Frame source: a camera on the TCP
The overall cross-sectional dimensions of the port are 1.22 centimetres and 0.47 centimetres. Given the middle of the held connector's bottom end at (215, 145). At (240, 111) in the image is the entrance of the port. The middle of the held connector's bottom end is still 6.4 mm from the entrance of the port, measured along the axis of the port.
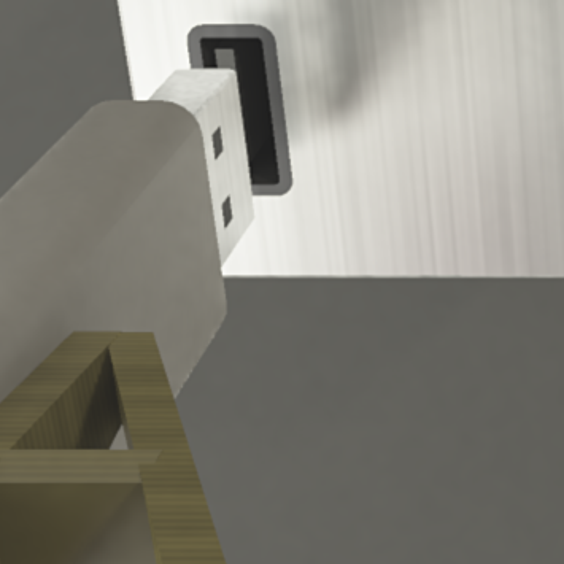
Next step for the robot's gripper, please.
It's lined up and straight, so slide it straight in.

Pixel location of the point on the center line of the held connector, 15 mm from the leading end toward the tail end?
(143, 237)

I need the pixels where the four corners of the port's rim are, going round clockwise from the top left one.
(199, 36), (262, 36), (280, 184), (220, 184)

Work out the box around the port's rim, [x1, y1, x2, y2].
[199, 36, 280, 184]

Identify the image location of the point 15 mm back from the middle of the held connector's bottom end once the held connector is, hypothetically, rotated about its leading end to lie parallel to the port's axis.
(144, 238)

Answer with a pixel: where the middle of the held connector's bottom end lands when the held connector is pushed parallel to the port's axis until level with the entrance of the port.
(241, 111)
